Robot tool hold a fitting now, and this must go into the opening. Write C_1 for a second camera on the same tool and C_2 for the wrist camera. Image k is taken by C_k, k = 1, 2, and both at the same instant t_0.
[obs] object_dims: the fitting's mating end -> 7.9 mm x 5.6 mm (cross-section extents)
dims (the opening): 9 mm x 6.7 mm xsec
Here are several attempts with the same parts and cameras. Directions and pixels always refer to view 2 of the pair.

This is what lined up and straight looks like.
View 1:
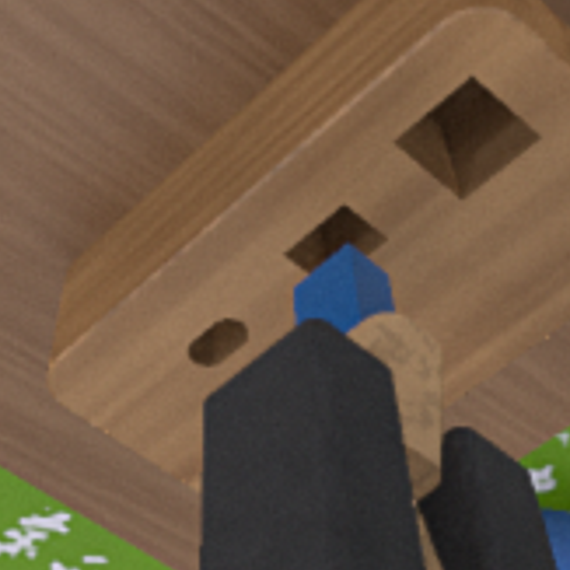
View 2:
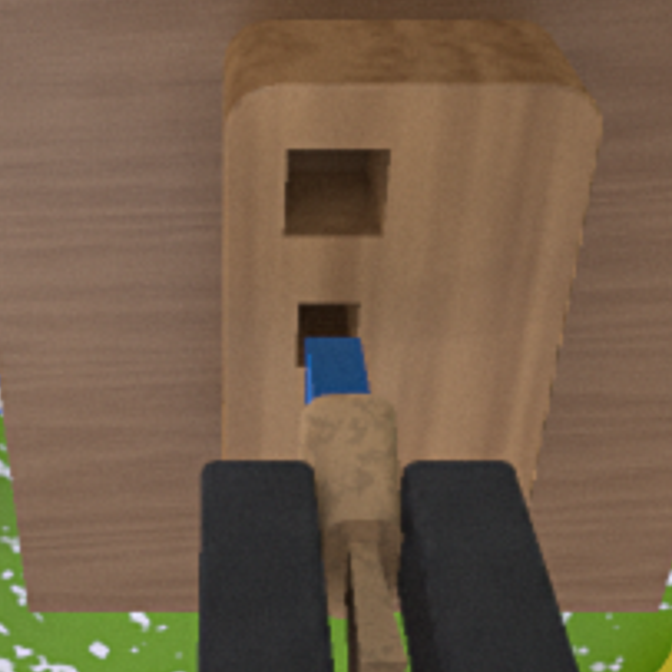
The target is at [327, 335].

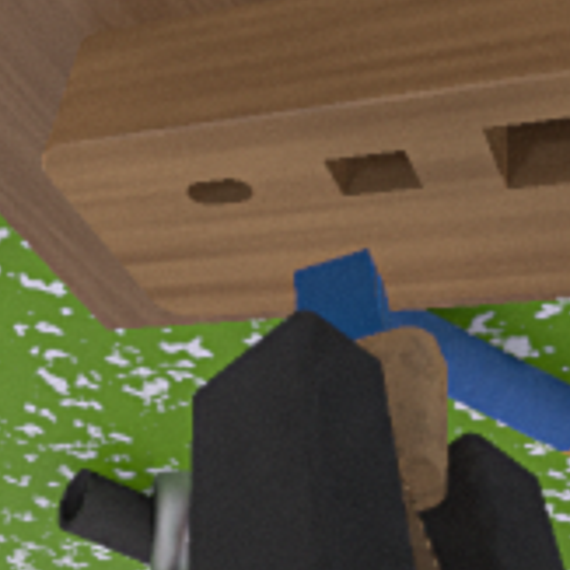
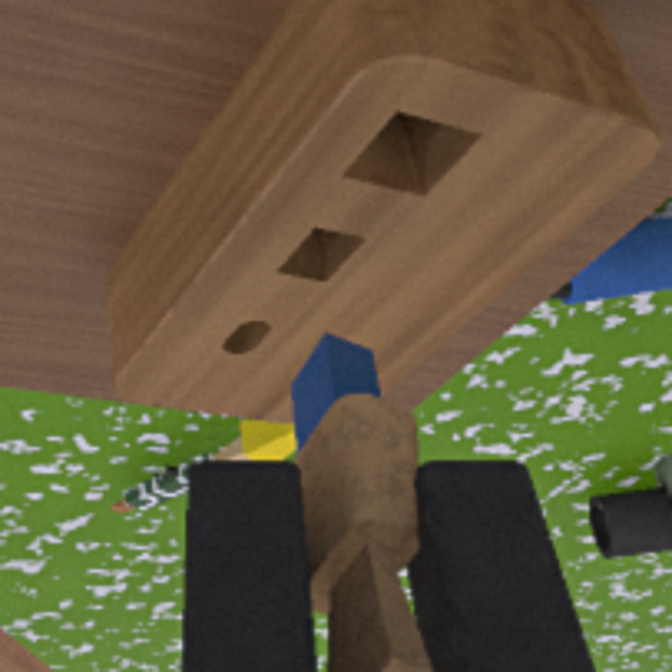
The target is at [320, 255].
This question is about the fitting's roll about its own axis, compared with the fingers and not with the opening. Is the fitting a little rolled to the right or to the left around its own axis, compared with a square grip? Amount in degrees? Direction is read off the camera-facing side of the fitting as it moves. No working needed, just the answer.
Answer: Right, 25°

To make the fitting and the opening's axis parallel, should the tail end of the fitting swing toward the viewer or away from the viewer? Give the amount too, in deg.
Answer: Away, 22°

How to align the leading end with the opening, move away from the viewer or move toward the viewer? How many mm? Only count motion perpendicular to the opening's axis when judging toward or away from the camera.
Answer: Toward, 2.3 mm

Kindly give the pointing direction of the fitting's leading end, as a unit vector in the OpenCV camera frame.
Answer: [0.00, -0.50, 0.87]

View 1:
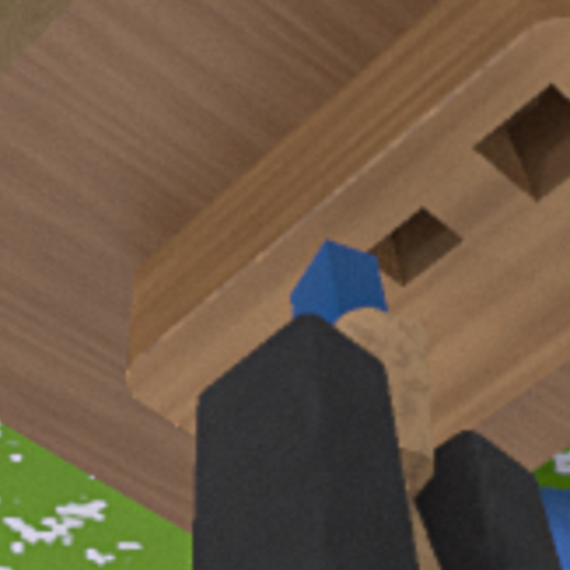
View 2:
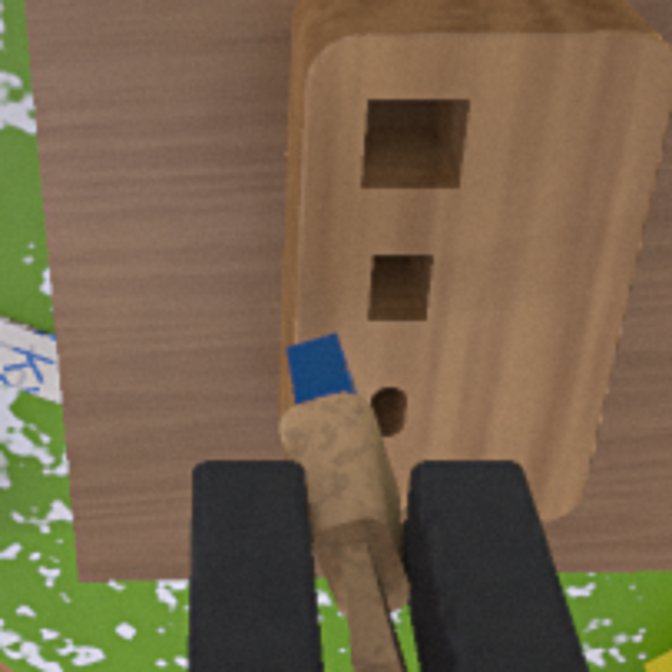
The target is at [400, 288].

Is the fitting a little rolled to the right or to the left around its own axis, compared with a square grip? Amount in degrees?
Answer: Left, 18°

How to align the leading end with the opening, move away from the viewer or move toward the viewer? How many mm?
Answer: Toward, 1.7 mm

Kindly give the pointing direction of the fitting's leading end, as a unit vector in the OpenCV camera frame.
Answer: [-0.05, -0.50, 0.86]

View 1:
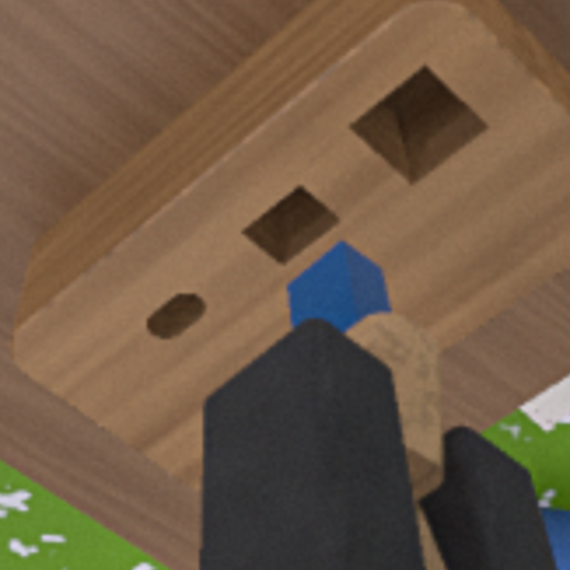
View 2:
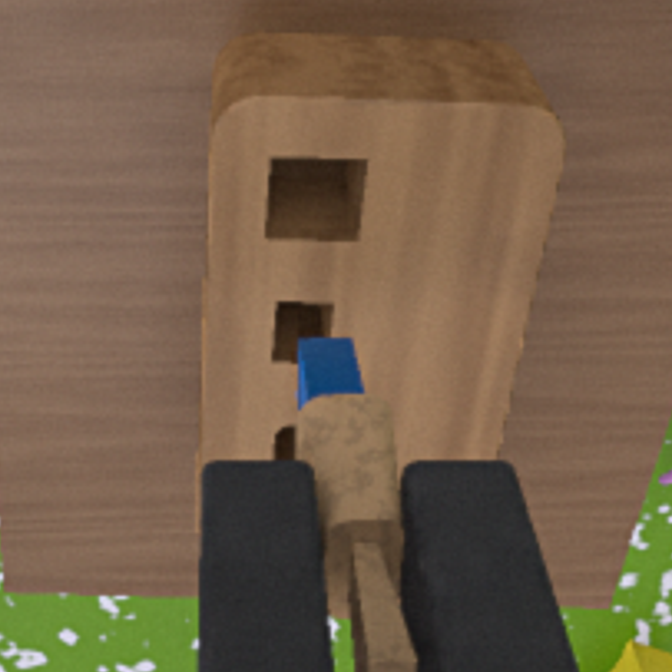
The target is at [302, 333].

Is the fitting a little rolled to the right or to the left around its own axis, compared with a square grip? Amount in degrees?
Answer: Left, 1°

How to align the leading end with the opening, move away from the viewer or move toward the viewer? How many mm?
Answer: Away, 3.8 mm

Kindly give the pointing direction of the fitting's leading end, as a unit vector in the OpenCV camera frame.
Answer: [-0.04, -0.50, 0.87]

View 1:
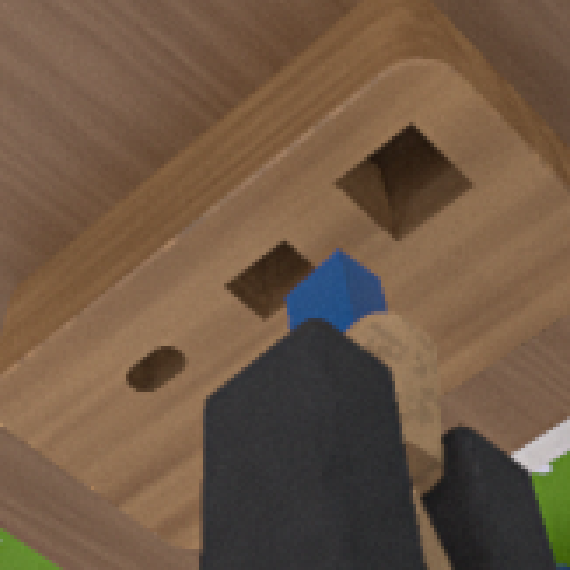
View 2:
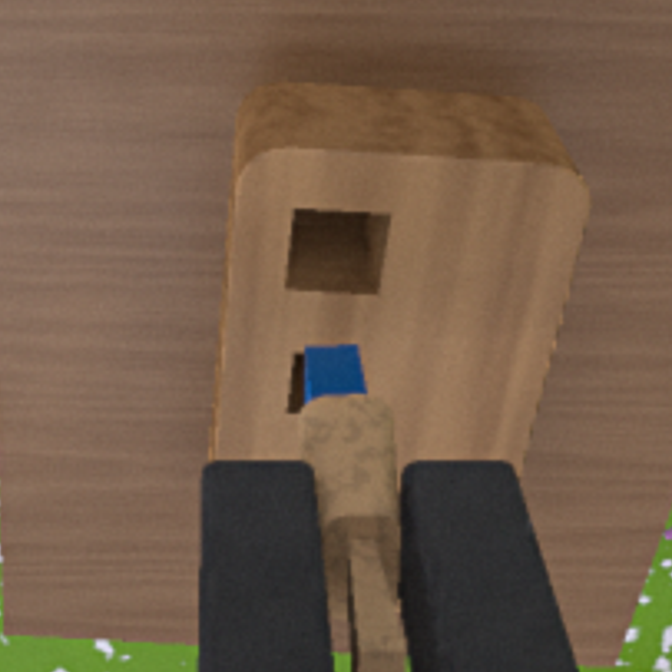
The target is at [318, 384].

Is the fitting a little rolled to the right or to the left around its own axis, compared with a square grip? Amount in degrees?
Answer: Left, 2°

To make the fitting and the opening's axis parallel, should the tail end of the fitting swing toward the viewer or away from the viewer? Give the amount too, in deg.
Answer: Away, 1°

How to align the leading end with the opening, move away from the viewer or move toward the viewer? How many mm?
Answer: Away, 7.3 mm

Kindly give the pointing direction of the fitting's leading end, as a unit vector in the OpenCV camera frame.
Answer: [0.00, -0.46, 0.89]

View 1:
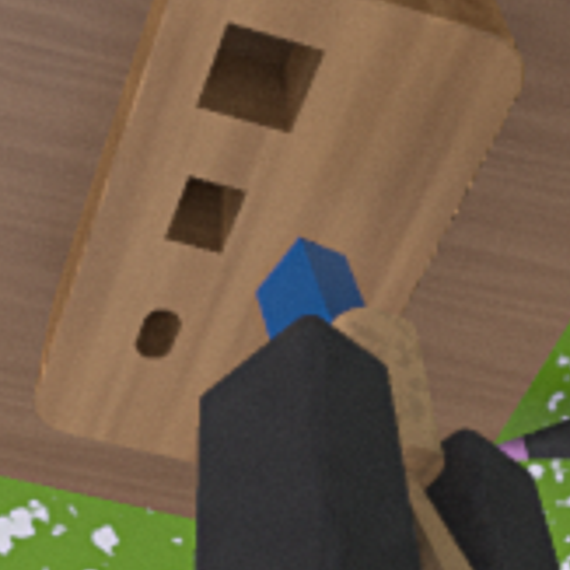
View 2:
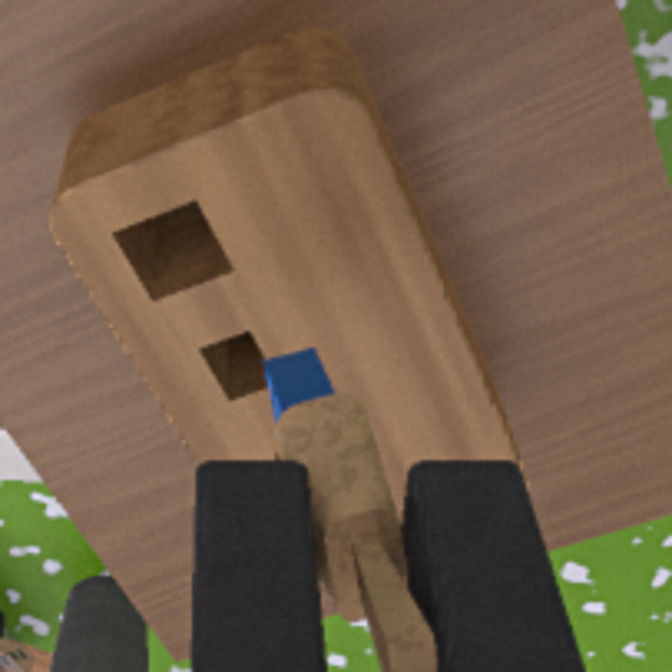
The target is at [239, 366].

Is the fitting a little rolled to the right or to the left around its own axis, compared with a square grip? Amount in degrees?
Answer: Left, 10°

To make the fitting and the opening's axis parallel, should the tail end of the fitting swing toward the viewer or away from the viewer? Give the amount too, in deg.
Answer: Away, 4°

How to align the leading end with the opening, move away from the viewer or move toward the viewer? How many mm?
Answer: Away, 7.8 mm

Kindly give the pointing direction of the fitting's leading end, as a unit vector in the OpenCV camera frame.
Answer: [-0.17, -0.42, 0.89]
